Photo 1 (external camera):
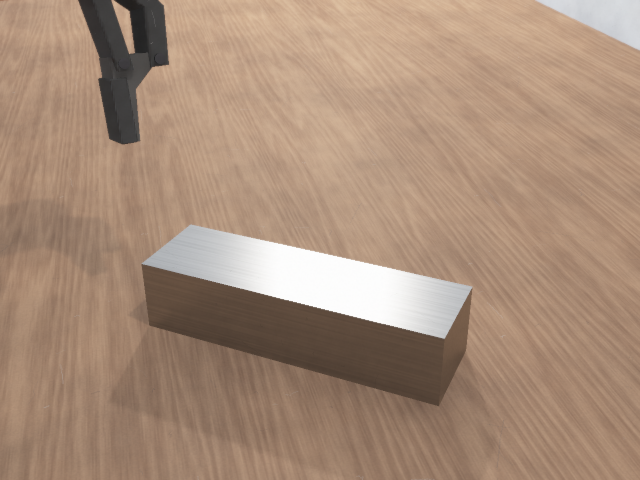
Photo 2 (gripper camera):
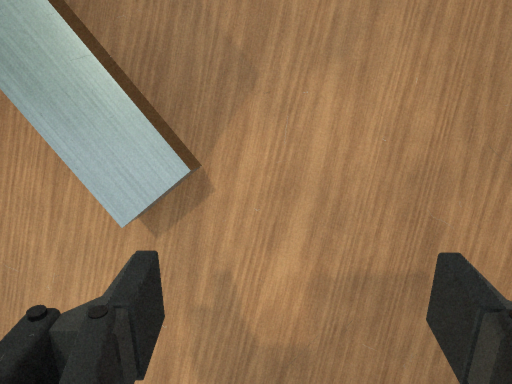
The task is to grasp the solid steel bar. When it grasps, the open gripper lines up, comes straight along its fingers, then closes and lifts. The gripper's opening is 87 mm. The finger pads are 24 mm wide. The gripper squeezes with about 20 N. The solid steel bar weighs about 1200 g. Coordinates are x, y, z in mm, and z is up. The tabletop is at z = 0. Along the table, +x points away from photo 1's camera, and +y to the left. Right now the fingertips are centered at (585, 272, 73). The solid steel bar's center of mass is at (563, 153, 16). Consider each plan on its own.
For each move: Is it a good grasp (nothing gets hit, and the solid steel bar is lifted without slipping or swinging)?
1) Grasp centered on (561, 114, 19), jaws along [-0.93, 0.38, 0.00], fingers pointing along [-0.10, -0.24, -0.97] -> No
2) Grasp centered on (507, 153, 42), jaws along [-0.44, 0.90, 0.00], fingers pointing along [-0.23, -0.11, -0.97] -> No
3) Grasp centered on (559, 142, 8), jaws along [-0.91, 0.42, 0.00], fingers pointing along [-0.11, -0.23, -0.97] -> Yes
